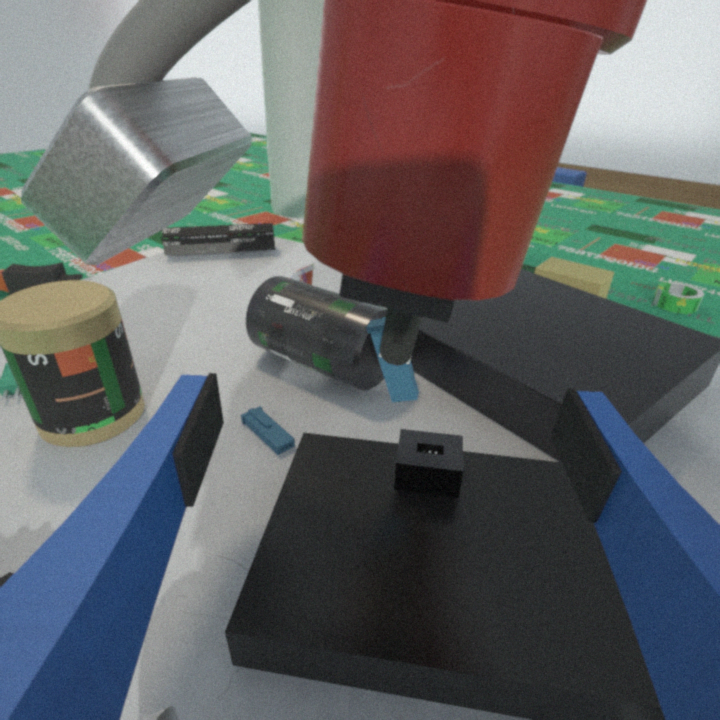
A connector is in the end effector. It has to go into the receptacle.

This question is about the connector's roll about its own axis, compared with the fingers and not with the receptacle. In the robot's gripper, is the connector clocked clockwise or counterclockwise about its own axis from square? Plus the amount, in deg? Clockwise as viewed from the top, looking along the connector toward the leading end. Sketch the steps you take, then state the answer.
Across its leading end, its midline runs from [393, 399] to [418, 396]
Square in the fingers, that would run from [393, 399] to [418, 396]
So it's rolled about 0°
Answer: 0 degrees
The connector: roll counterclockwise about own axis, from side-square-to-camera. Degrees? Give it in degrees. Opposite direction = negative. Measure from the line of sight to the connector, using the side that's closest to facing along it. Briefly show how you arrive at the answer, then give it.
Across its leading end, its midline runs from [393, 399] to [418, 396]
Square to the camera, that would run from [393, 401] to [418, 394]
So it's rolled about 17° clockwise
Answer: -17
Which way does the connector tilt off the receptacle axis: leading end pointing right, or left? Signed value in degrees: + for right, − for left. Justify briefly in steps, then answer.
Leading end at [405, 397]
20 mm back along its center line: [391, 348]
If it were straight, that would be at [409, 347]
The difference has a component of 18.2 px left
At about 3.1 px/mm, that's 18.2 / 3.1 = 5.9 mm
Its top leans asin(5.9 / 20) = 17° that way, so its leading end points right
Answer: +17
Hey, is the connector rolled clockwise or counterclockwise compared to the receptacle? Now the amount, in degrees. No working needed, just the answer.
3 degrees clockwise
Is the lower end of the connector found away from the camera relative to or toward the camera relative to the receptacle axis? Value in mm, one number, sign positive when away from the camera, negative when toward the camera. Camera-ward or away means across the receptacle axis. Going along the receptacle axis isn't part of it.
+5.6
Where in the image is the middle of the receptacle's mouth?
[430, 448]
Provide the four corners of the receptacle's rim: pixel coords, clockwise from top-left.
[417, 442], [444, 445], [444, 455], [416, 451]
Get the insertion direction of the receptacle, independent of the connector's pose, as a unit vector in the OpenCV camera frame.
[-0.01, 0.85, 0.53]
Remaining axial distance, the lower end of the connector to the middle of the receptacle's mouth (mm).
16.6 mm
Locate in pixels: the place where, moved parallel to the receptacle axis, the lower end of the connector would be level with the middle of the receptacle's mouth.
[402, 435]
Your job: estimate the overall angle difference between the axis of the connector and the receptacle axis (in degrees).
17
